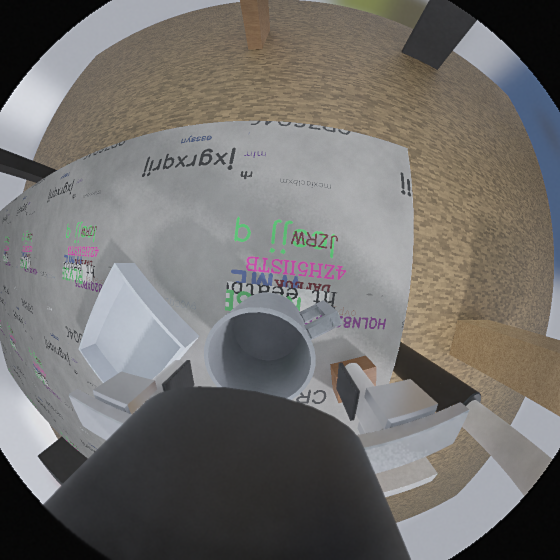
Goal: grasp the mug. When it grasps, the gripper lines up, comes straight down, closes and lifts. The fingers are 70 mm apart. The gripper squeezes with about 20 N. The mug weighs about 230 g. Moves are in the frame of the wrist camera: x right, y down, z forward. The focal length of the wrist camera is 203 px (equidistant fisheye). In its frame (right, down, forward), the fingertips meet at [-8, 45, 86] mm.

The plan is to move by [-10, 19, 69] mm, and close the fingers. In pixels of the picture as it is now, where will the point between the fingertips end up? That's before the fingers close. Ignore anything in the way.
[258, 359]

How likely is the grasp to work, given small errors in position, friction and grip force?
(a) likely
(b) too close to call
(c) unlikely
c
